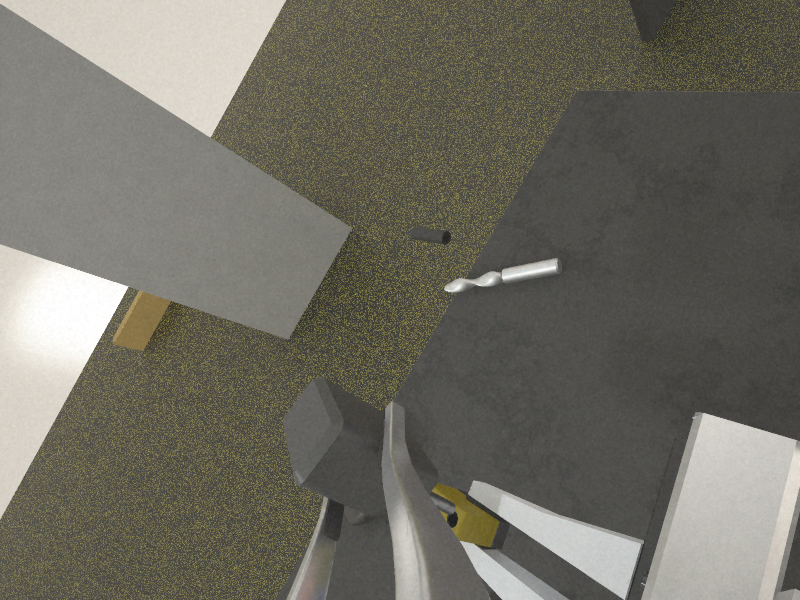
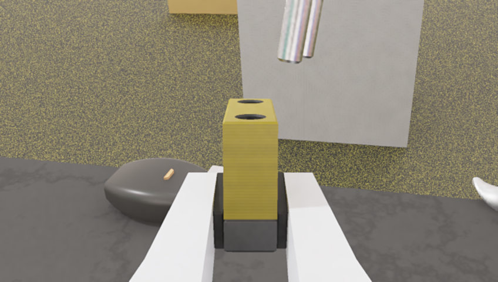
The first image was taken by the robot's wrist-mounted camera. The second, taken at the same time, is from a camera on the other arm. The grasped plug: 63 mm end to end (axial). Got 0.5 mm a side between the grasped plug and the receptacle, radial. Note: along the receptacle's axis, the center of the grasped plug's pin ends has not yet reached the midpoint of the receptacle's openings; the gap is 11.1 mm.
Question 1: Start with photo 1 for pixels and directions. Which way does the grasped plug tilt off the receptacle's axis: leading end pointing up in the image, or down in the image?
down
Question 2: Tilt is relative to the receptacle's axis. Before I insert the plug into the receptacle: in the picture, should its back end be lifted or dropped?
Dropped
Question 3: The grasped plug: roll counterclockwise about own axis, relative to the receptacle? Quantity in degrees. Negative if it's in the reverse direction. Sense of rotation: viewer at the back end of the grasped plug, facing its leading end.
-13
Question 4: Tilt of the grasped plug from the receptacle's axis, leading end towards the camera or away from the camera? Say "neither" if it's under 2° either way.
away
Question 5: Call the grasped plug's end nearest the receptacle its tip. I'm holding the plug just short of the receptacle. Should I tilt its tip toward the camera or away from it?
Toward the camera.
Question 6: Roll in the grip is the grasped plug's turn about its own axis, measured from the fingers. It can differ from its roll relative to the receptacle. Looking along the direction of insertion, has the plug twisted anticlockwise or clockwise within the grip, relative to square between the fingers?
anticlockwise
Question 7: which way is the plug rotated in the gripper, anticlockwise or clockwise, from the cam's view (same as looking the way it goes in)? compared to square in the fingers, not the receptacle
anticlockwise
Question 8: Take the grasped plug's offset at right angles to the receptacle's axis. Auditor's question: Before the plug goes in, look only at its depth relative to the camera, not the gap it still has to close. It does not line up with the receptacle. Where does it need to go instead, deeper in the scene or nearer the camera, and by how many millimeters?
Deeper in the scene, 12 mm
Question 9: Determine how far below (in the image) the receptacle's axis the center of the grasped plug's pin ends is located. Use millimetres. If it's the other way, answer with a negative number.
-6
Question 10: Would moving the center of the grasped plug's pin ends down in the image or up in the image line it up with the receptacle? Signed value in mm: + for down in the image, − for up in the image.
+6
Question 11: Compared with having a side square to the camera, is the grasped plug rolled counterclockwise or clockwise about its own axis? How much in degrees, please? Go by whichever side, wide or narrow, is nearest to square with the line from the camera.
21° clockwise
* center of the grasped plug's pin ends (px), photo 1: x=439, y=491
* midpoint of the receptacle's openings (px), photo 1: x=438, y=507
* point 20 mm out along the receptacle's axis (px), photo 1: x=400, y=497
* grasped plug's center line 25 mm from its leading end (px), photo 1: x=392, y=467
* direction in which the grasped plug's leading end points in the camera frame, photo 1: [0.71, 0.55, 0.44]
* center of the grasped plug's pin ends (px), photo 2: x=296, y=59
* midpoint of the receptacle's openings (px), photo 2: x=250, y=108
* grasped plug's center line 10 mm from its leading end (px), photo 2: x=305, y=5
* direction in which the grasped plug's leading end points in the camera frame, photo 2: [-0.15, 0.96, 0.24]
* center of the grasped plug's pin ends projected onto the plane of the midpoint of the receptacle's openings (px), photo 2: x=295, y=117
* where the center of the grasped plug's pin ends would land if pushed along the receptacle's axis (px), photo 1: x=460, y=497
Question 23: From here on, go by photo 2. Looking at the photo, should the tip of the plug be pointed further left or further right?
It should be pointed further right.
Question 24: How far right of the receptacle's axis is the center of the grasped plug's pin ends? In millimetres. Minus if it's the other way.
+9
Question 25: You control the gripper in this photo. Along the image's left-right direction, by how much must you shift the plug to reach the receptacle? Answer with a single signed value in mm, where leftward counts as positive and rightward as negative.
+9 mm
